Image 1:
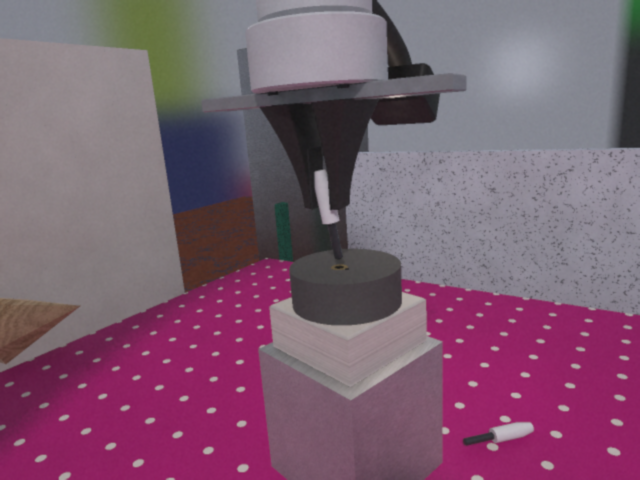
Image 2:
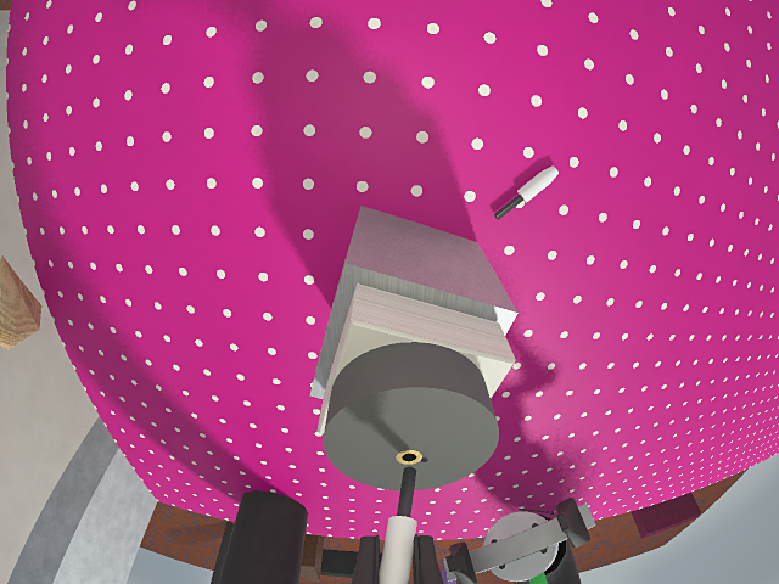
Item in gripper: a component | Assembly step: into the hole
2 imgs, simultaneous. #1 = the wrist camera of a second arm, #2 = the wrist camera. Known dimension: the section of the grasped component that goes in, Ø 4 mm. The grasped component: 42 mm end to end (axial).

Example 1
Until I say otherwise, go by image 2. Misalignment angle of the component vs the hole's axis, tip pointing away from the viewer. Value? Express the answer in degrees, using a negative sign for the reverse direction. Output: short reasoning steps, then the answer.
If it were straight, the component would be seen about 57° from end-on
It's seen about 59° from end-on
Its back end leans 59 - 57 = 2° away from the viewer, so its tip points toward the viewer
Answer: -2
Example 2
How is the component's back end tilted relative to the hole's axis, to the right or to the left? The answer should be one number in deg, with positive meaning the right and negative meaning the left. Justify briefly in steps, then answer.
Tip at (410, 468)
30 mm back along its center line: (396, 560)
If it were straight, that would be at (414, 560)
The difference has a component of 17.7 px to the left
At about 3.92 px/mm, that's 17.7 / 3.92 = 4.5 mm
Its back end leans asin(4.5 / 30) = 9° that way, so its tip points to the right
Answer: -9
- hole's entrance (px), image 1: (339, 267)
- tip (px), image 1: (339, 258)
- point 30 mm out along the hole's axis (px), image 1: (335, 204)
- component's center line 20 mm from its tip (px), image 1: (330, 217)
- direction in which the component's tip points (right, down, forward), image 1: [0.21, 0.95, 0.21]
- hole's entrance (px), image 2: (409, 457)
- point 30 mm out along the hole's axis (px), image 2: (413, 545)
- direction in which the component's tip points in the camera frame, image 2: [0.15, -0.51, 0.84]
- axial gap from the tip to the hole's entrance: 4.3 mm
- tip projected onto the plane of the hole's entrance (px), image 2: (409, 457)
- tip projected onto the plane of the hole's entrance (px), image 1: (339, 267)
